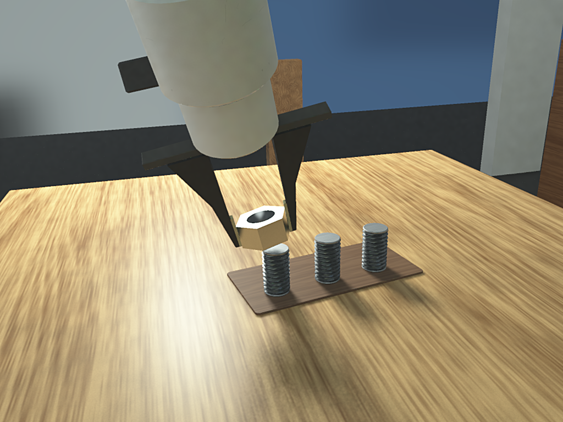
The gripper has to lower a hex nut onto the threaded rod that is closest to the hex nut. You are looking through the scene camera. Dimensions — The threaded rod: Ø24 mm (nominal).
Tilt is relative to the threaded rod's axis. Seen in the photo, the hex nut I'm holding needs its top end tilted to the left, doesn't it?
No

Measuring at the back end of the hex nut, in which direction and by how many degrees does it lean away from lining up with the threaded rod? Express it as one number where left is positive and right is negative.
+12.3°

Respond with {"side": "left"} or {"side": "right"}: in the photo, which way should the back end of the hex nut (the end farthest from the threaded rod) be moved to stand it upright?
{"side": "right"}

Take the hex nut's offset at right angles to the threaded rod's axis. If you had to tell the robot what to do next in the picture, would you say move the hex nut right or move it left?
I'd say move it right.

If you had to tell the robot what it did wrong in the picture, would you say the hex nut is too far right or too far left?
I'd say it's too far left.

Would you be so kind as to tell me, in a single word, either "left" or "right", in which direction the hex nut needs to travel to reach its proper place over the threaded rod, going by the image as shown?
right

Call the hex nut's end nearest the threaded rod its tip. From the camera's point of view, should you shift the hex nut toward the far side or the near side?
The far side

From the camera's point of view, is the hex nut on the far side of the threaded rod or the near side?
The near side
